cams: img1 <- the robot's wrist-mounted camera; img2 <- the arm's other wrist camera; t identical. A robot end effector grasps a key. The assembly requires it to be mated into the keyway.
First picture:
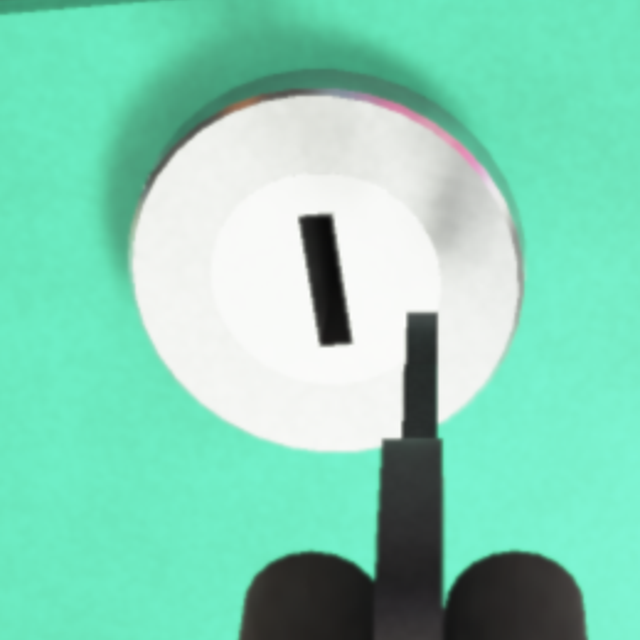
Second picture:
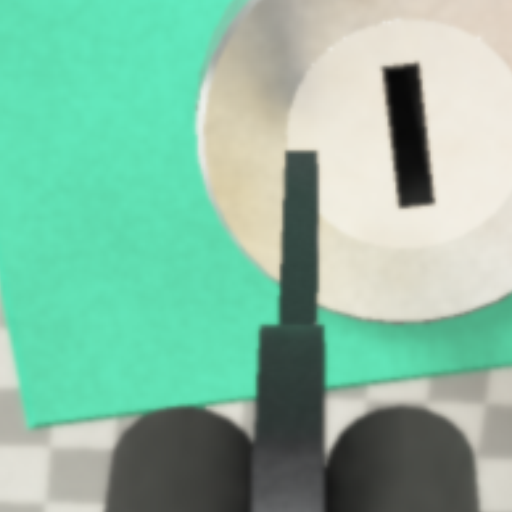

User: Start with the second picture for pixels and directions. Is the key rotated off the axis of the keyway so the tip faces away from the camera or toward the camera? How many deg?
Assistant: toward, 1.1°
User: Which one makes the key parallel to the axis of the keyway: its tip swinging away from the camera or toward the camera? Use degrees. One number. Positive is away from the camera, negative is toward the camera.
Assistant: 1.1
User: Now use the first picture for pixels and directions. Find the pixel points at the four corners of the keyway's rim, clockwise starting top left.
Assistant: (297, 215), (333, 211), (354, 344), (319, 347)
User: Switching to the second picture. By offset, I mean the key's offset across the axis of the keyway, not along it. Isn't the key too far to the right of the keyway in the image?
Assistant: No
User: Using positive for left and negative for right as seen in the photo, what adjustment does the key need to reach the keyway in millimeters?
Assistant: -6.8 mm
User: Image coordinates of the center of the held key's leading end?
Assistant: (303, 200)
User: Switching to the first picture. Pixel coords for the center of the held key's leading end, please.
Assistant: (422, 331)
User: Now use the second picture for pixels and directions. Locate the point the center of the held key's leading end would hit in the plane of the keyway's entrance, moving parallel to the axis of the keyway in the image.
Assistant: (297, 146)
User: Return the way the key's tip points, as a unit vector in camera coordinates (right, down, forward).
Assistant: [-0.05, -0.50, 0.86]
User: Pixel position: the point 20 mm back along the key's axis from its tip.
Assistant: (299, 360)
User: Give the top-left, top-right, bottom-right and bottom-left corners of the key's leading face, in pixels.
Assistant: (286, 179), (319, 179), (319, 221), (287, 221)
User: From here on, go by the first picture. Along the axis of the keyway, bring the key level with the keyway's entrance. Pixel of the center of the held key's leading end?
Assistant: (430, 275)
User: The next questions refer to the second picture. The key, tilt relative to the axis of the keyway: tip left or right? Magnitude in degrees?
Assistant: right, 3.1°
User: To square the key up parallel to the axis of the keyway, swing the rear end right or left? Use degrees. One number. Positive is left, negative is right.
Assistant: -3.1
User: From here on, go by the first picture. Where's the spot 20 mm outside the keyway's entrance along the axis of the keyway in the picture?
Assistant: (293, 420)
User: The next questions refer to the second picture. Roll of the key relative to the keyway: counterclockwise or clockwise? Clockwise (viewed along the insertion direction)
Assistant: clockwise
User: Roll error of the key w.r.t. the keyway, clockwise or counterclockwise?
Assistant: clockwise
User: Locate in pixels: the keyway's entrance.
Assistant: (408, 136)
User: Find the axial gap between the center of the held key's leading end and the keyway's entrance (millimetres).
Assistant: 8.5 mm
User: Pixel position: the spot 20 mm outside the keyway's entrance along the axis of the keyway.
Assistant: (436, 270)
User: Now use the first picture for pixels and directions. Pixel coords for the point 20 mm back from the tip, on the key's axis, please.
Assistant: (418, 477)
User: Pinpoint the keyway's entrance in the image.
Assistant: (326, 280)
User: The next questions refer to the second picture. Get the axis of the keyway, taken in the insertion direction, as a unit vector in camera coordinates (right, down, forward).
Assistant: [-0.11, -0.48, 0.87]
